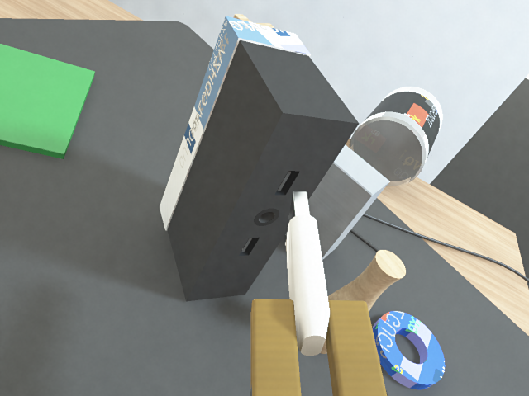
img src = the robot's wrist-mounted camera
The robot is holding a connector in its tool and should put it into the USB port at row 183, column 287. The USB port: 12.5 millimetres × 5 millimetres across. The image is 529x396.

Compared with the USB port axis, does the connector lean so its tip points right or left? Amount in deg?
15° right

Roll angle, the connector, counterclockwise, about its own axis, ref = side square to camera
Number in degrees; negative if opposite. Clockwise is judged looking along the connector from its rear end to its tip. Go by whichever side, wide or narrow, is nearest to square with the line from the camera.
-11

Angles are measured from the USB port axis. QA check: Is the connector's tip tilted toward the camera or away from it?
The tip is tilted 13° away from the camera.

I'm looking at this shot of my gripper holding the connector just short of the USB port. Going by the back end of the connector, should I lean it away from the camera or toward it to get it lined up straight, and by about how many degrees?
Away from the camera, 13°

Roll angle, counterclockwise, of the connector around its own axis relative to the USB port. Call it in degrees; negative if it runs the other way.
19

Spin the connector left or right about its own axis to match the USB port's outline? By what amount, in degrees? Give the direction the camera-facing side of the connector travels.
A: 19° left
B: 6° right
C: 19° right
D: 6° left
C

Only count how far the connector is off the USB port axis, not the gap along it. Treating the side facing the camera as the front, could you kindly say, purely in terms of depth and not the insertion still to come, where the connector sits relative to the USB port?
In front of it

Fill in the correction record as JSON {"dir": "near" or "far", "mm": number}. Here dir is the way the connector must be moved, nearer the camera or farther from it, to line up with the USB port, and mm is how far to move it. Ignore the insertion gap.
{"dir": "far", "mm": 7.7}
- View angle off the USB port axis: 54°
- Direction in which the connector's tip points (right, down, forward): [-0.02, -0.70, 0.71]
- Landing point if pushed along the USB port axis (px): (280, 171)
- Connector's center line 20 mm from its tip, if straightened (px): (323, 254)
